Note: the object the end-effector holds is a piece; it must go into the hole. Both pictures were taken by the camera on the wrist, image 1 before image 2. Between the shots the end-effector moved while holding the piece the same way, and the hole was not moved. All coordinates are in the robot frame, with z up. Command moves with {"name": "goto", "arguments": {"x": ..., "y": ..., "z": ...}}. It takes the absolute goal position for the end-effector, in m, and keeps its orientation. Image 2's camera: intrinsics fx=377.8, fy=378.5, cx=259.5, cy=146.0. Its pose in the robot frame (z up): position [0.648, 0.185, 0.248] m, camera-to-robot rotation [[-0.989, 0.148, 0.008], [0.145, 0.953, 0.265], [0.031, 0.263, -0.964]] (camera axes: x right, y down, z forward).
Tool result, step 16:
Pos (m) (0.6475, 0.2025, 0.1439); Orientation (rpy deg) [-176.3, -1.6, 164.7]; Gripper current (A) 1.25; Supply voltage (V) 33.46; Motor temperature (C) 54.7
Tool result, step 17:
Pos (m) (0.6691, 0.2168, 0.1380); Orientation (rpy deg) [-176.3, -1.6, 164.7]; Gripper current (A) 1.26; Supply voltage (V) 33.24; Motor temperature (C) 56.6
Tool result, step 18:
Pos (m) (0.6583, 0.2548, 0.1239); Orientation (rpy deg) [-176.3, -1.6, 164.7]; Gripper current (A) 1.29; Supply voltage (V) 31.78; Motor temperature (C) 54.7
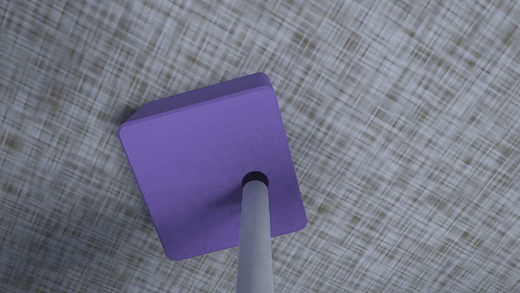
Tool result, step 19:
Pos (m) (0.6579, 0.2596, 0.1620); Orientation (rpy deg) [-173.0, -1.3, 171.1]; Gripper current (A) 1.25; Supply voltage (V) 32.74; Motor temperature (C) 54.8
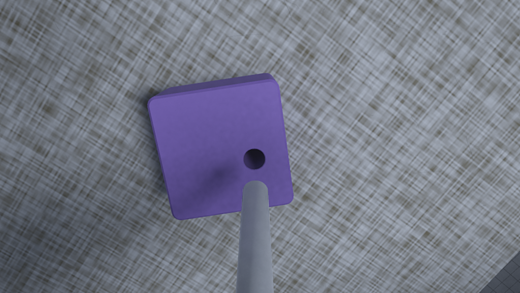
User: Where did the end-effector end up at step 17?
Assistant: (0.6691, 0.2168, 0.1380)
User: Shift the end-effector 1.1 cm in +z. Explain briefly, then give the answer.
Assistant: Now at (0.6579, 0.2596, 0.1620)
Move by (0.0000, 0.0000, 0.0110)
x: 0.6579 + 0.0000 = 0.6579
y: 0.2596 + 0.0000 = 0.2596
z: 0.1620 + 0.0110 = 0.1730
=> {"name": "goto", "arguments": {"x": 0.6579, "y": 0.2596, "z": 0.1730}}
